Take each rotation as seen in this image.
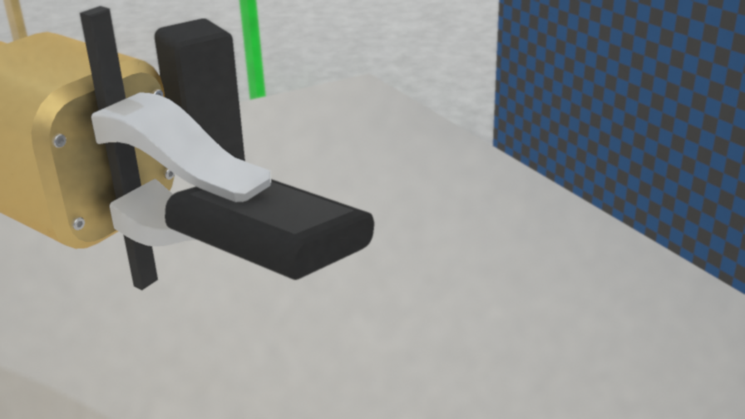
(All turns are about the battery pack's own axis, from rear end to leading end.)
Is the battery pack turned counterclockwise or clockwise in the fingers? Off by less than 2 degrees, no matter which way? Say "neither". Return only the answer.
Clockwise

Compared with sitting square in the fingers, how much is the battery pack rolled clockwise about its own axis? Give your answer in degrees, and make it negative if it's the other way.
13.1
